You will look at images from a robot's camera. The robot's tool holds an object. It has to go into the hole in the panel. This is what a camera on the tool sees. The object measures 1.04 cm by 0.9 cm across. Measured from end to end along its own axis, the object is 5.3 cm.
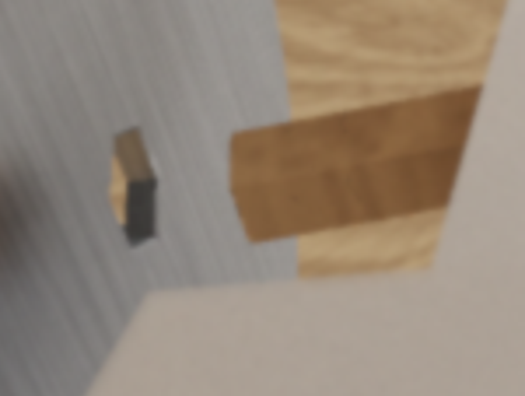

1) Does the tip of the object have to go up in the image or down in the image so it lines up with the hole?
up
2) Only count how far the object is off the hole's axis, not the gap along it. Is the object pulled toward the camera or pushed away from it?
pulled
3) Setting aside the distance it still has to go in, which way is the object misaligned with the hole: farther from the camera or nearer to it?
Nearer
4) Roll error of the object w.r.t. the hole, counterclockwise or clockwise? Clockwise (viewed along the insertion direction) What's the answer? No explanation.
clockwise
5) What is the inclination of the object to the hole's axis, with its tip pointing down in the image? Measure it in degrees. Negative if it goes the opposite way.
4
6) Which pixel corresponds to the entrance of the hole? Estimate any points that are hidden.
[137, 188]
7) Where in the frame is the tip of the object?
[247, 188]
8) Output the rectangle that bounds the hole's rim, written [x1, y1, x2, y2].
[112, 129, 160, 248]
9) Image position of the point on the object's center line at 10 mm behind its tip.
[368, 165]
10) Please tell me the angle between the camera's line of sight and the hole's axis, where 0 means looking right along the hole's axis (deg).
68
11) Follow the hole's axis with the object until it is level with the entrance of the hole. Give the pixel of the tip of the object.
[132, 202]
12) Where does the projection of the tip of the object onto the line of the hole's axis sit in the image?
[251, 174]
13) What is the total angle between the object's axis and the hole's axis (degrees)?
4
